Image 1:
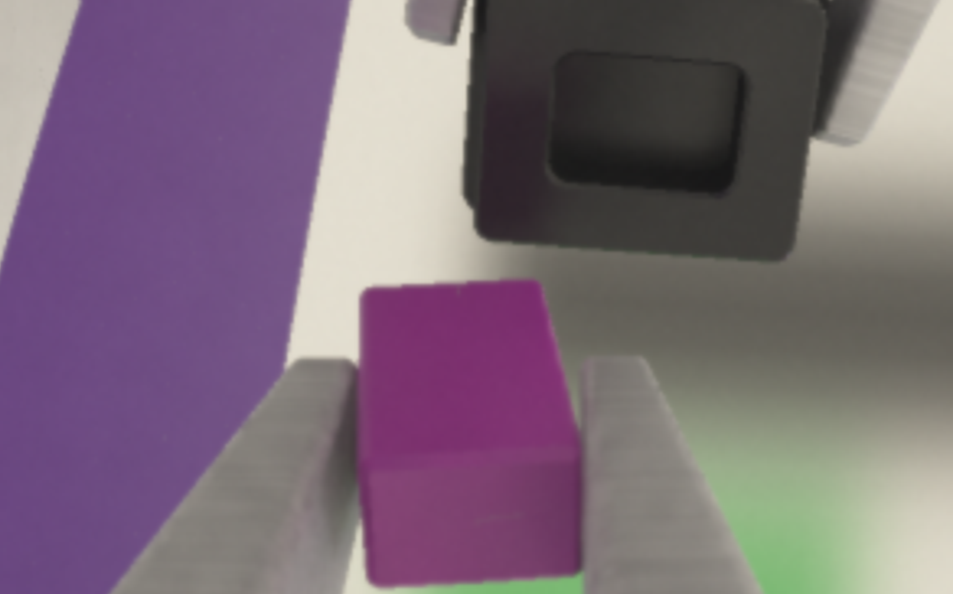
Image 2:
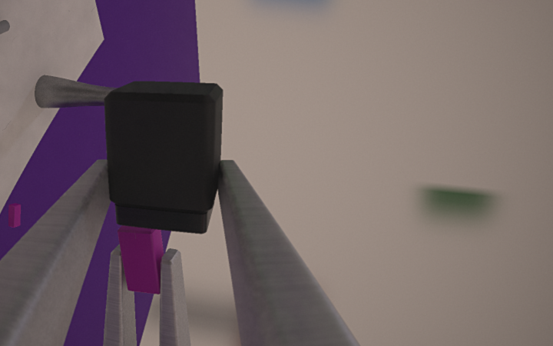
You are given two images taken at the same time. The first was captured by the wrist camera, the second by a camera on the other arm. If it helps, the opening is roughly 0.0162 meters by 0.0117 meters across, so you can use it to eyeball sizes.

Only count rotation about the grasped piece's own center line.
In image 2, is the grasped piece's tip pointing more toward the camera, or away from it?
toward
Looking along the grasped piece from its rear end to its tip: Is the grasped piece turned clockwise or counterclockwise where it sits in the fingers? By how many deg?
0°
